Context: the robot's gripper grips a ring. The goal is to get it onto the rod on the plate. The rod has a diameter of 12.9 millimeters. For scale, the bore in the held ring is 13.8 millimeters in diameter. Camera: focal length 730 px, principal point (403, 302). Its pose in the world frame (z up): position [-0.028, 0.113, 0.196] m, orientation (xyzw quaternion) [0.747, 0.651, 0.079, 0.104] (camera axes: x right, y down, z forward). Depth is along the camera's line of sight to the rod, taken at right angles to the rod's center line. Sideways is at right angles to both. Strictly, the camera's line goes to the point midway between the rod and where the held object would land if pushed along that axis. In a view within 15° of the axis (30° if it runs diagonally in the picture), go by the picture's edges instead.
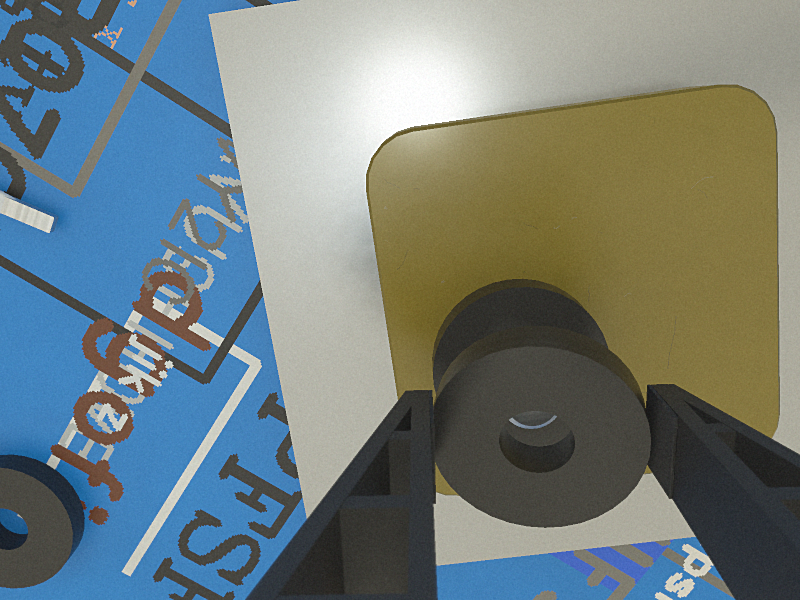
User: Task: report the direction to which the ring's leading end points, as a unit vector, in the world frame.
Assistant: [-0.15, 0.19, -0.97]
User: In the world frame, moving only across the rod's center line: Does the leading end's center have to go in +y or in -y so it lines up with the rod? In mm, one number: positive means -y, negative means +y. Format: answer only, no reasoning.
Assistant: -0.3
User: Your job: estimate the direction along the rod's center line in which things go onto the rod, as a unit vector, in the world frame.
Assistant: [0.00, 0.00, -1.00]
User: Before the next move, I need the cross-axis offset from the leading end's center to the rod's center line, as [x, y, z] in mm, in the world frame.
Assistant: [0.0, 0.3, 0.0]
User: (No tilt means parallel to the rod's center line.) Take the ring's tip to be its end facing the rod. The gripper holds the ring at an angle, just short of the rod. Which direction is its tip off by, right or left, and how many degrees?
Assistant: Right, 13 degrees
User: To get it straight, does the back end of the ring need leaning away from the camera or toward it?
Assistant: Toward the camera
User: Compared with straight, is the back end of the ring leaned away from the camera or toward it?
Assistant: Away from the camera
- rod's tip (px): (533, 402)
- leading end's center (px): (537, 417)
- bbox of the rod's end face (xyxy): [506, 377, 559, 426]
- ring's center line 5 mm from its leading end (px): (537, 432)
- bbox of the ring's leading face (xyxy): [435, 325, 644, 498]
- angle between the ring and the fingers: 14°
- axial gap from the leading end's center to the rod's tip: 7.5 mm
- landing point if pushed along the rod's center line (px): (531, 402)
